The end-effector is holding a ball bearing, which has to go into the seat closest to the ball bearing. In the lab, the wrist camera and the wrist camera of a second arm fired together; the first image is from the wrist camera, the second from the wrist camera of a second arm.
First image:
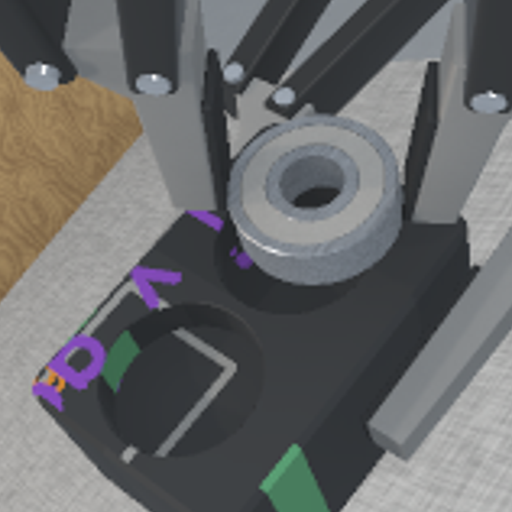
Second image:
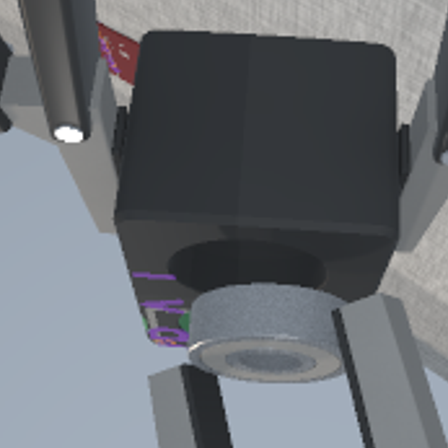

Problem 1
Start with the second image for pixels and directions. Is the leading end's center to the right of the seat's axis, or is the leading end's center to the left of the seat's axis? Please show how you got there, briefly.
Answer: Leading end at (273, 314), seat at (248, 273)
Gap along the axis ≈ 9.2 mm
Pushed straight in, it lands at (275, 267)
Its miss has a component of 27.3 px right
Scale that way ≈ 5.31 px/mm
Offset = 27.3 / 5.31 = 5.1 mm
=> right

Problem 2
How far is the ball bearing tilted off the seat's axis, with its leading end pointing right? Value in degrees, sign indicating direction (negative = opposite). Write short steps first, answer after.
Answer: Leading end at (273, 314)
10 mm back along its center line: (270, 366)
If it were straight, that would be at (270, 366)
The difference has a component of 0.1 px right
At about 5.6 px/mm, that's 0.1 / 5.6 = 0.0 mm
Its rear end leans asin(0.0 / 10) = 0° that way
=> 0

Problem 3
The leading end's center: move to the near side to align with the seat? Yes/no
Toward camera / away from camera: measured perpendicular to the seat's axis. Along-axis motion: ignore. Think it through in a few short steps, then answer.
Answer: The second image: leading end at (273, 314), seat at (248, 273)
The first image: leading end at (320, 212), seat at (294, 242)
Let g be the gap along the axis, d the offset away from the second image's camera, and s the offset to the right in the second image
s ≈ 5.1 mm
In the second image it looks 7.2 mm out along the axis: 0.93 g + 0.38 d - 0.01 s = 7.2
In the first image it looks 6.0 mm across the axis (right is positive): -0.79 d + 0.61 s = 6.0
Solving: g = 9.3 mm, d = -3.7 mm
=> no
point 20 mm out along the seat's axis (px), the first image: (274, 178)
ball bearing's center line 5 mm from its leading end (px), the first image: (315, 195)
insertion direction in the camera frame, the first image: [0.15, 0.57, 0.81]
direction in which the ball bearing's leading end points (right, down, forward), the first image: [0.15, 0.57, 0.81]
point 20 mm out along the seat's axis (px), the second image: (241, 374)
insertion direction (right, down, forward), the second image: [0.06, -0.91, 0.41]
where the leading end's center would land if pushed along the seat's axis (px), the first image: (327, 240)
